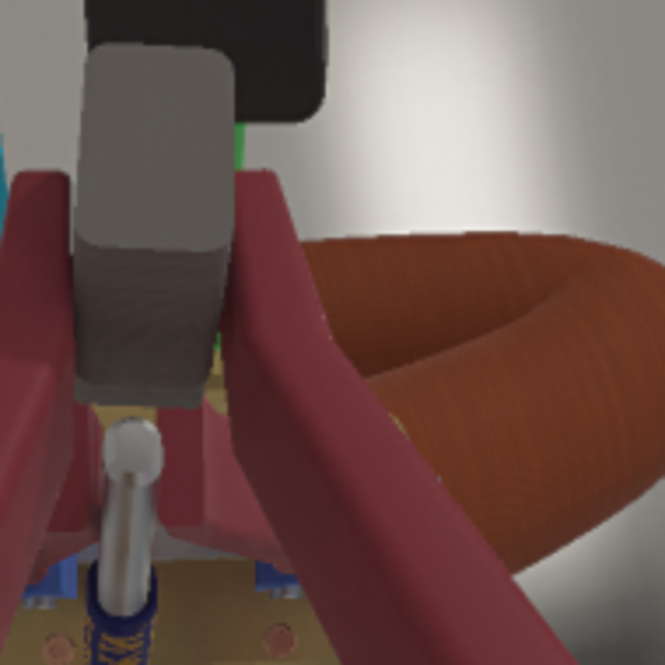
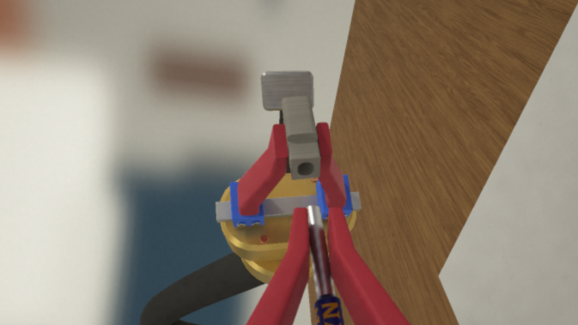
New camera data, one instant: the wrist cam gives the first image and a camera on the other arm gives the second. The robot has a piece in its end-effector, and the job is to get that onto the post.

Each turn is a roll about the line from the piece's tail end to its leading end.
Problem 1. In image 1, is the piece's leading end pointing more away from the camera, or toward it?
away
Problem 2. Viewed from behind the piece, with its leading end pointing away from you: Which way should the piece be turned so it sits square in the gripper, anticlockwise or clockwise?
anticlockwise
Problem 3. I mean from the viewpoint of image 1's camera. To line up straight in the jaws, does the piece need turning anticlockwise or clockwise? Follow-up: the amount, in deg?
4° anticlockwise
